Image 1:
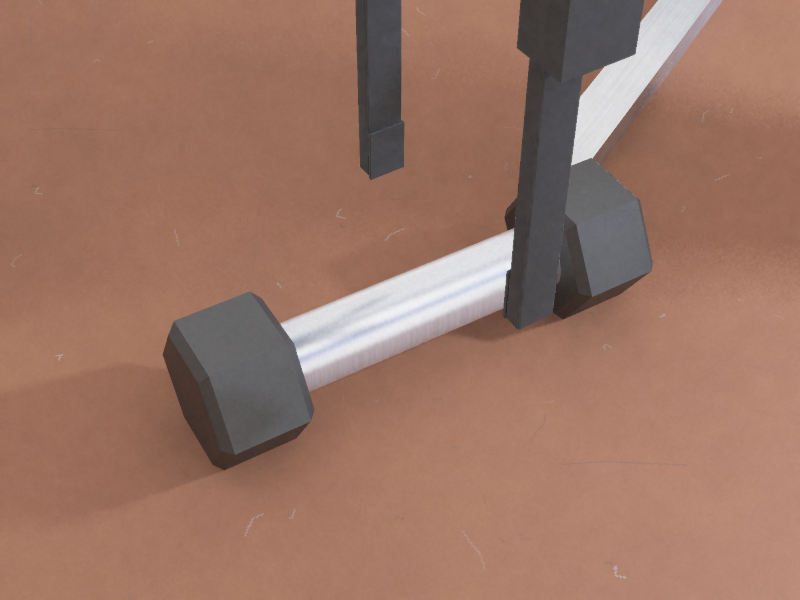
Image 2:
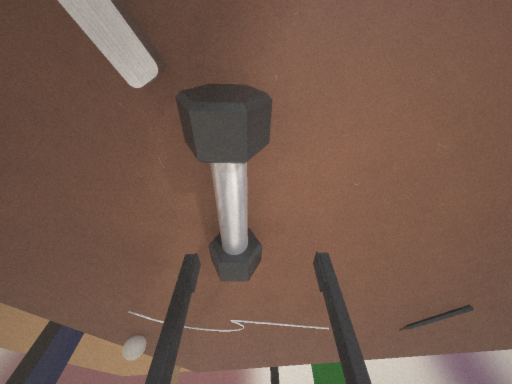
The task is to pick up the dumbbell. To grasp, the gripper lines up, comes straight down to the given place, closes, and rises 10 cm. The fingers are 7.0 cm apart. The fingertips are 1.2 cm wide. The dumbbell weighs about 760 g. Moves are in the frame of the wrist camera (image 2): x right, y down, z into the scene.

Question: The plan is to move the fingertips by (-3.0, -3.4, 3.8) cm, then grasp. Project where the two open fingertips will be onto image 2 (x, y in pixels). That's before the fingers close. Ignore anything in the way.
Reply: (175, 200) and (263, 199)

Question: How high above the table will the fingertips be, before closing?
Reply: 1.7 cm

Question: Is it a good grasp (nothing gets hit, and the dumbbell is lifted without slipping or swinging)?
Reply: Yes

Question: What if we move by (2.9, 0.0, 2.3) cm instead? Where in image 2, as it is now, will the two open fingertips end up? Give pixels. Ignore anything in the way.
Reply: (248, 247) and (345, 246)

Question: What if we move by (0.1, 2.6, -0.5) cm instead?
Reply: (197, 306) and (317, 305)

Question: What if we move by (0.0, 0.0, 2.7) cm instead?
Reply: (209, 246) and (303, 245)
